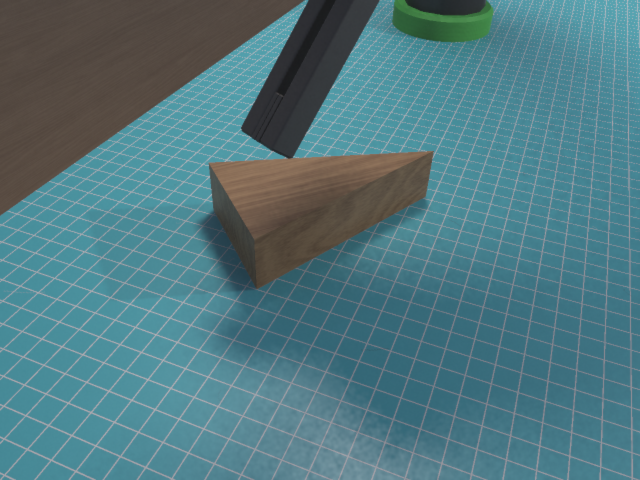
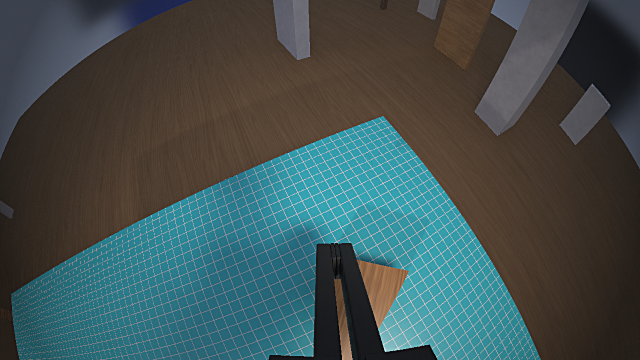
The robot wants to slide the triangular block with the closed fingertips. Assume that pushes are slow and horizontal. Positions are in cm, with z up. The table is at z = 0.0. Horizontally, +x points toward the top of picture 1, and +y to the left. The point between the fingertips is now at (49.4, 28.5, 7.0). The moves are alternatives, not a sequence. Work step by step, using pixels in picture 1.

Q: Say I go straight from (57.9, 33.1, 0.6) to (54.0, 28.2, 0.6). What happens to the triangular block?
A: Center of mass: (303, 205)
Path: (198, 165) to (280, 208)
Looking along the push, its line passes 0.1 cm right of the center of mass.
The fingertip meets that side 42° from head-on, so it slides along it, and the force ends up right of the center of mass.
That turns it counterclockwise.
Answer: It slides, and turns counterclockwise by about 20° (seen from above).

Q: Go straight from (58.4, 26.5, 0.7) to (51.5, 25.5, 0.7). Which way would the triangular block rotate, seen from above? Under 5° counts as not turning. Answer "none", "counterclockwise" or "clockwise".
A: Center of mass: (303, 205)
Path: (314, 162) to (335, 239)
Looking along the push, its line passes 1.3 cm left of the center of mass.
Pushing on the left turns it clockwise.
Answer: clockwise

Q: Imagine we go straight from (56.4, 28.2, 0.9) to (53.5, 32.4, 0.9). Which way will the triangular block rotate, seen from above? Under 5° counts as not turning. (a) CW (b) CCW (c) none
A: Center of mass: (303, 205)
Path: (283, 177) to (197, 206)
Looking along the push, its line passes 3.4 cm right of the center of mass.
Pushing on the right turns it counterclockwise.
Answer: b
